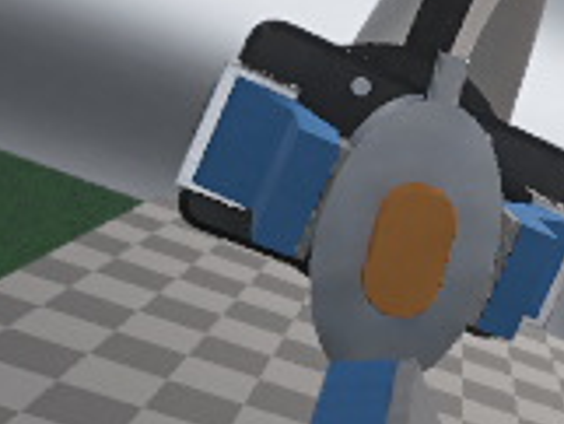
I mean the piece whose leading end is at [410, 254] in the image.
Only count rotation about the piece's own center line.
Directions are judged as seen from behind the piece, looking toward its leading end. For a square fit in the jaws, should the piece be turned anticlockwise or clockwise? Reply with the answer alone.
Anticlockwise
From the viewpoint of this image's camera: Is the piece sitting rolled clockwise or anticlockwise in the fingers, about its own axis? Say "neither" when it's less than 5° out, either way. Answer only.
Anticlockwise
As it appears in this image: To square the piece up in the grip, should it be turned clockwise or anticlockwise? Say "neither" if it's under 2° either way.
Clockwise
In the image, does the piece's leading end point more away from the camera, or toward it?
Toward
